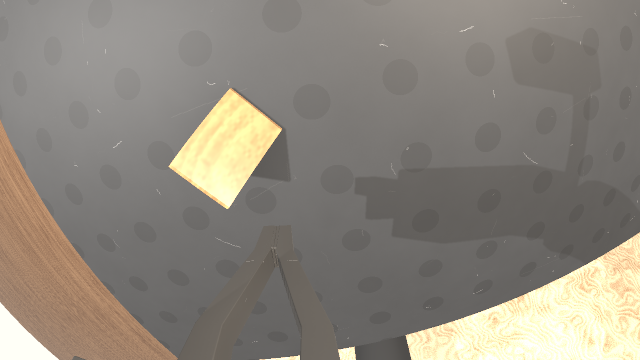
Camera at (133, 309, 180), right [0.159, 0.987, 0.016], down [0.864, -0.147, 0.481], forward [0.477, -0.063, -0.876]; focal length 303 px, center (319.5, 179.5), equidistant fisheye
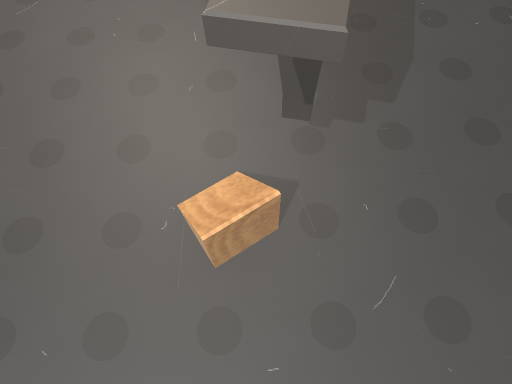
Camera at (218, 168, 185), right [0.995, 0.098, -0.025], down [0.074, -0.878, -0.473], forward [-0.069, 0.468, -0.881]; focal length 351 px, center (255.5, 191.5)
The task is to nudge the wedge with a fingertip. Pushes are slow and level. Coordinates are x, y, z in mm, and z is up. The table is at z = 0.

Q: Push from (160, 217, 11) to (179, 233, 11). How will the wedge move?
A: It slides along with almost no turn.
